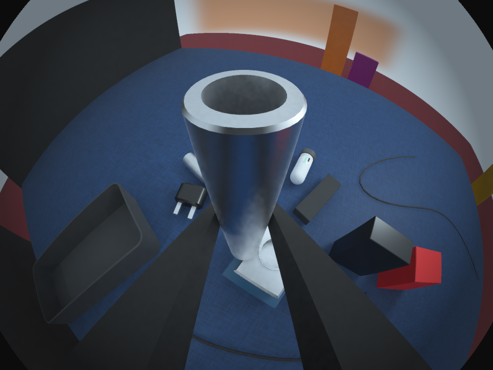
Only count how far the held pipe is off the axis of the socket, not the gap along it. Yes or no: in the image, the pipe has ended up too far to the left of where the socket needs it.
Yes
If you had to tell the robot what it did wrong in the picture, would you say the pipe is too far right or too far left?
I'd say it's too far left.
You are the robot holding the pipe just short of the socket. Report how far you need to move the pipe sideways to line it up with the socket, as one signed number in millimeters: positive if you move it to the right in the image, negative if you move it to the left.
+26 mm
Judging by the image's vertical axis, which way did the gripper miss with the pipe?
Up
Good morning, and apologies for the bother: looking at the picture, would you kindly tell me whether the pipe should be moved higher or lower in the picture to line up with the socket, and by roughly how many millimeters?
Lower, by 5 mm
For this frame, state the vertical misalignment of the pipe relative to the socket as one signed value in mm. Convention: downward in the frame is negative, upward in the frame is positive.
+5 mm
